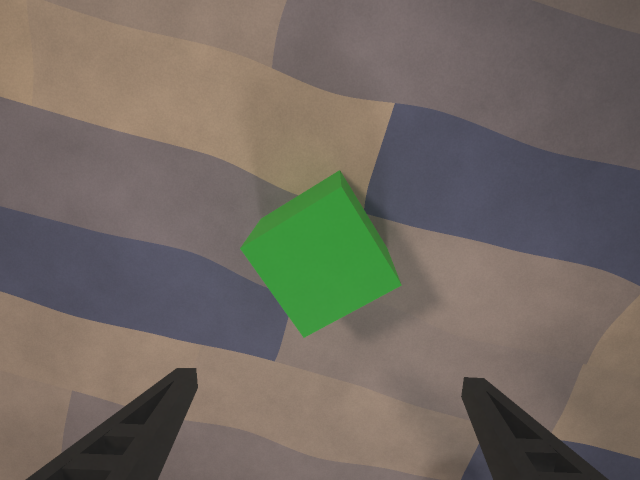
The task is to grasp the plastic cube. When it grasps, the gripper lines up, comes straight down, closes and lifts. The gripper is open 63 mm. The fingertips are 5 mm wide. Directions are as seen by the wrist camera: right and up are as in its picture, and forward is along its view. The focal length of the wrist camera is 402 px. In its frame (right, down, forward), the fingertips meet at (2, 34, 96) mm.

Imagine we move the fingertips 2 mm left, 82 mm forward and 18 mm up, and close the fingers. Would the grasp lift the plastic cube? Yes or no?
No

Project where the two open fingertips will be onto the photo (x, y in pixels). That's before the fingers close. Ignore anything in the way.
(250, 273) and (392, 276)

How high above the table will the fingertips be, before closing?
22 mm
